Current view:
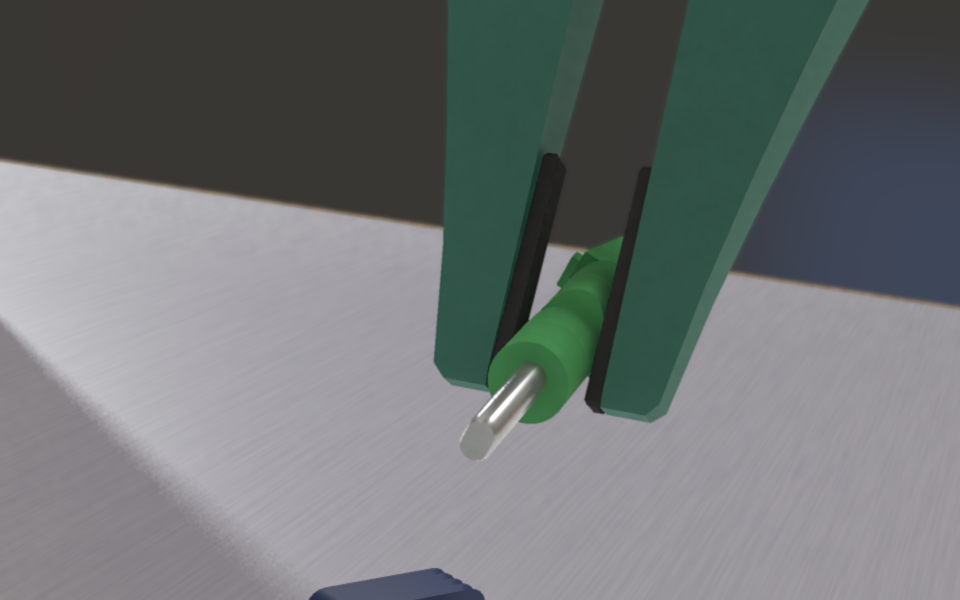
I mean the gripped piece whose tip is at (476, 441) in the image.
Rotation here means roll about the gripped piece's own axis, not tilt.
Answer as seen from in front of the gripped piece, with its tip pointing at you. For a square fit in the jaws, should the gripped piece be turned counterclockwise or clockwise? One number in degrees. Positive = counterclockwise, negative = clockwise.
+25
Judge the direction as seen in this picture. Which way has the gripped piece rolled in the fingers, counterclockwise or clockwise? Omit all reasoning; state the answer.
Clockwise
